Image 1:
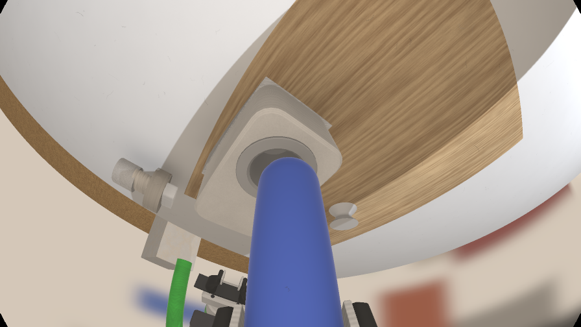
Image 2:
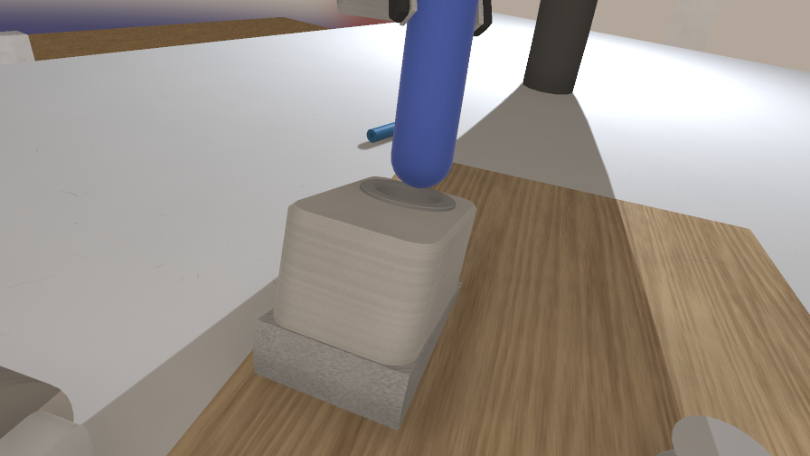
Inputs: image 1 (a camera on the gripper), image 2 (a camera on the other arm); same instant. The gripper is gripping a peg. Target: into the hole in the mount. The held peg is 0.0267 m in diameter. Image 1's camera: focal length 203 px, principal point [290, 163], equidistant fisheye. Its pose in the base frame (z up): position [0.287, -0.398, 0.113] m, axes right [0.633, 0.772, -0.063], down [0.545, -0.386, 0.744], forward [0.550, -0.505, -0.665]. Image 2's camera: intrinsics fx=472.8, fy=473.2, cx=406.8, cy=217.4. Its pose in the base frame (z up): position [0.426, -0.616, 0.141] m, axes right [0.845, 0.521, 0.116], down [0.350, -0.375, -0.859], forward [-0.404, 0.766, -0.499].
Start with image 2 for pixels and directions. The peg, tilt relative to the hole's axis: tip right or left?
Right

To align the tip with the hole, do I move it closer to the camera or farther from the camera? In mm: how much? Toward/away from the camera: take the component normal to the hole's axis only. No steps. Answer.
6.2 mm closer

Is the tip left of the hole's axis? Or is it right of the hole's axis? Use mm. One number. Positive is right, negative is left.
3.4

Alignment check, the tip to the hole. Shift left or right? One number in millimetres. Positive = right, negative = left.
-3.4

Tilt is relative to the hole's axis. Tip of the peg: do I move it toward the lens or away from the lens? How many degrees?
Toward the lens, 2°

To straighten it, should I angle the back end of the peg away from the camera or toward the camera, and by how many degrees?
Away from the camera, 2 degrees
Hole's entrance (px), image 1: [276, 174]
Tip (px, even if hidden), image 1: [288, 169]
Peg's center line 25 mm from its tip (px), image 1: [289, 208]
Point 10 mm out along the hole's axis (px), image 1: [278, 187]
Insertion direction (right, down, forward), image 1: [-0.10, -0.59, 0.80]
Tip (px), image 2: [417, 187]
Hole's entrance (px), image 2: [408, 192]
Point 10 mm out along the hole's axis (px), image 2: [413, 169]
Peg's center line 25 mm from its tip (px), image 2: [425, 129]
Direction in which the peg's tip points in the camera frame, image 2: [-0.13, 0.95, 0.29]
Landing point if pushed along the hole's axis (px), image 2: [416, 191]
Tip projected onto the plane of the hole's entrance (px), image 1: [287, 166]
